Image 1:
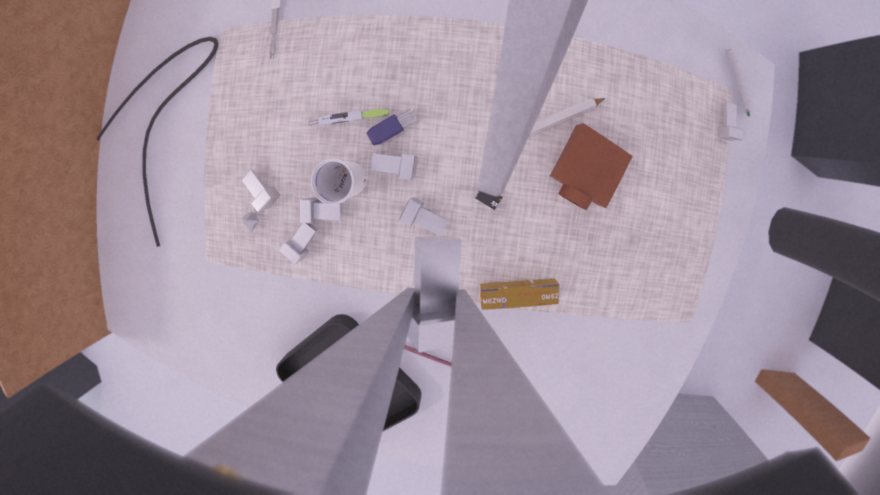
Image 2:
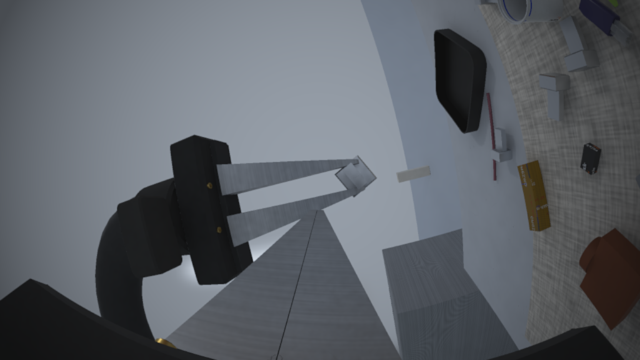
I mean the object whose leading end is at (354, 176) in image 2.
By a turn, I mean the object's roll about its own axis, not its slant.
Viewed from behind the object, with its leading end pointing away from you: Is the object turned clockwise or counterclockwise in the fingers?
clockwise
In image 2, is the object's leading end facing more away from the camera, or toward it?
toward
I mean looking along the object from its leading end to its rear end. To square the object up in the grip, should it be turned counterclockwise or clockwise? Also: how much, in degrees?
27 deg clockwise
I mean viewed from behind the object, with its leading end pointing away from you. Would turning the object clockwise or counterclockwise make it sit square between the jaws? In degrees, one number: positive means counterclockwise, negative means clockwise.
27
